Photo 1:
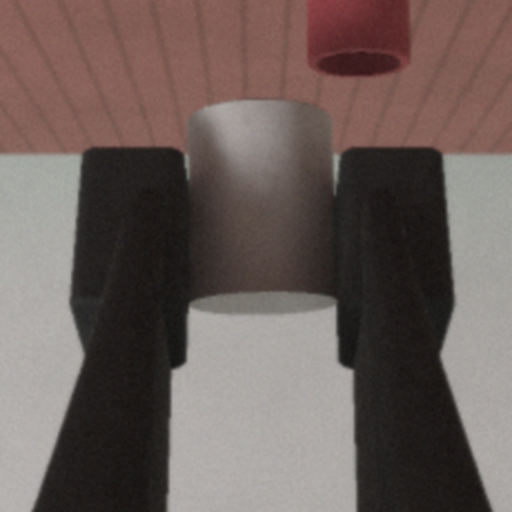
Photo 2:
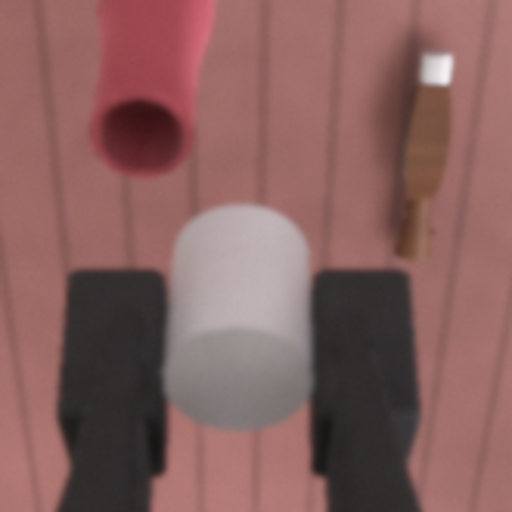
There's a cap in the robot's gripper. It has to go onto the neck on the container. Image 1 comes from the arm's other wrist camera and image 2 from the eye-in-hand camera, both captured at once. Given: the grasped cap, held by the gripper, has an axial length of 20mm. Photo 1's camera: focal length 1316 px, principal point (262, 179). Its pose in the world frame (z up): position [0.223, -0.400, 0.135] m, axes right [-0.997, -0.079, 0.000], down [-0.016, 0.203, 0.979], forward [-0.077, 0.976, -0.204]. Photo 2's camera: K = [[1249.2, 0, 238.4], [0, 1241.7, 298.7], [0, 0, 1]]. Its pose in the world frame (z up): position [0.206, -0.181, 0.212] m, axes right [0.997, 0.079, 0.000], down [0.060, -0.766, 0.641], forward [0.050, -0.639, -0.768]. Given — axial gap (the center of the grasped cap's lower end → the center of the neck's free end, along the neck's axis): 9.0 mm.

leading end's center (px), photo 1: (259, 119)
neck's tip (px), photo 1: (358, 64)
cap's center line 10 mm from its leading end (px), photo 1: (261, 212)
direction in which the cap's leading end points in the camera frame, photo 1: [-0.02, -0.97, 0.25]
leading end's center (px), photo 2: (241, 256)
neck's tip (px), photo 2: (141, 136)
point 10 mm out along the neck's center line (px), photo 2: (135, 186)
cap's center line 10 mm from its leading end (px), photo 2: (239, 316)
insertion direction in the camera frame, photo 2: [0.00, -0.64, 0.77]
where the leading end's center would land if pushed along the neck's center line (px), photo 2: (241, 209)
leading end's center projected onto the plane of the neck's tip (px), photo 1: (259, 36)
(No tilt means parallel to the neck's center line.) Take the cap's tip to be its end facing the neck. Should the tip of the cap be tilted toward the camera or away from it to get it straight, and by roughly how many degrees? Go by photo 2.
Away from the camera, 2.6°
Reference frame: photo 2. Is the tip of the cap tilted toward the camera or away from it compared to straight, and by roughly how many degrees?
Toward the camera, 2.6°
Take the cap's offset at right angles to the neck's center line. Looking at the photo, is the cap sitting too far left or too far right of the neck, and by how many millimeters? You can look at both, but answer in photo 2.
Too far right, 12 mm
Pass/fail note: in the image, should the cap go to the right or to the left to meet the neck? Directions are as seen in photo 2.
To the left
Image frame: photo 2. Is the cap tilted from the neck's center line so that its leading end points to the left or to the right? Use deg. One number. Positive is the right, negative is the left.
1.0
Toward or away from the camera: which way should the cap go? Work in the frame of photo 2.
Toward the camera
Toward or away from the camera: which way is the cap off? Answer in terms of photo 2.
Away from the camera
